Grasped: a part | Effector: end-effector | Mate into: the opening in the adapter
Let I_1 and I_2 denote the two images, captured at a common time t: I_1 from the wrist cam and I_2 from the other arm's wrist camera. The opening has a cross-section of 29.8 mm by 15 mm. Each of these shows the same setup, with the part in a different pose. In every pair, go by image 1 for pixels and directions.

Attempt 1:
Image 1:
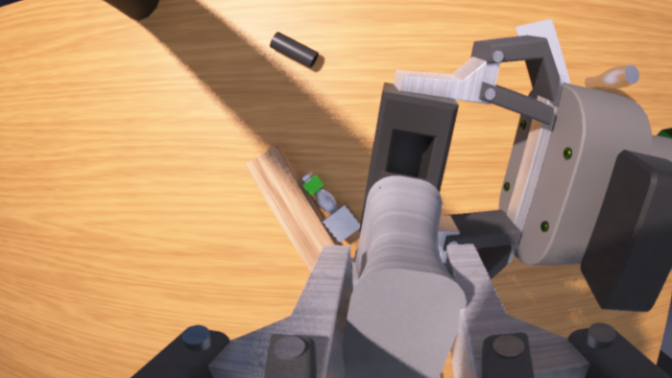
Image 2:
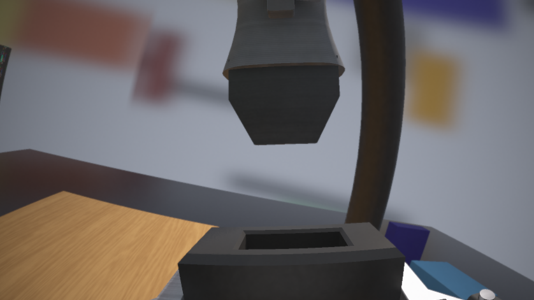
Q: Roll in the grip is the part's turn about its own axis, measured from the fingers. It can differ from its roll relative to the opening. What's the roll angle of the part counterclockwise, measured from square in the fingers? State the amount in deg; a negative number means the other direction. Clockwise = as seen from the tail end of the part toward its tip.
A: -11
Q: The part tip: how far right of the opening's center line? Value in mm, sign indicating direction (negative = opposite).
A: -3.9
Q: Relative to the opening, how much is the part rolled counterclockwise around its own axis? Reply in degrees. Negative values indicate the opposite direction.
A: -1
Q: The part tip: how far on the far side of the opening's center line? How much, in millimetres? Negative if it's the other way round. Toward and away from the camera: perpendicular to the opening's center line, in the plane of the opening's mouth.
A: +0.4
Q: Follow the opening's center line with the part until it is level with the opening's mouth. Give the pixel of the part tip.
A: [397, 173]
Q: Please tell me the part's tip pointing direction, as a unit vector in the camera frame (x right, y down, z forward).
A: [0.01, -0.26, 0.97]

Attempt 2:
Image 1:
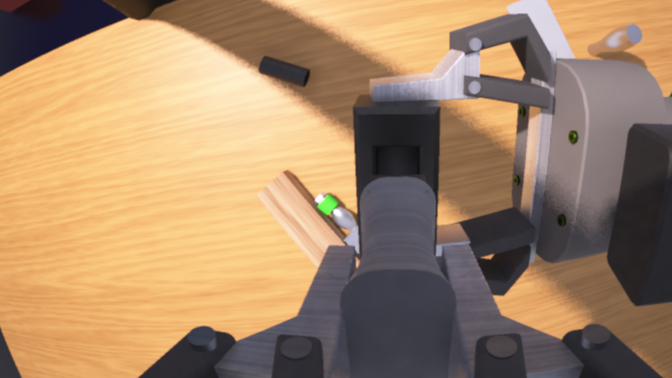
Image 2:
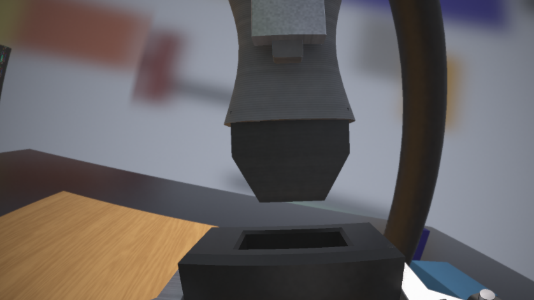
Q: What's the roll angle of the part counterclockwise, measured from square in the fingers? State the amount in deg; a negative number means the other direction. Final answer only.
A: 0
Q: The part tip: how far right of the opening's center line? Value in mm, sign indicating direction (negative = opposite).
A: 0.0
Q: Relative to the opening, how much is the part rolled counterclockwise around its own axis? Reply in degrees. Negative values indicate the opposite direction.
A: 0
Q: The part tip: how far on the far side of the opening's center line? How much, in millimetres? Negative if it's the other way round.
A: 0.0
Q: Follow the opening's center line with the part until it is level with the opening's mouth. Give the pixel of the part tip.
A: [397, 189]
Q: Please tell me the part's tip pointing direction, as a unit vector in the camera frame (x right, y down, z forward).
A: [0.01, -0.26, 0.97]
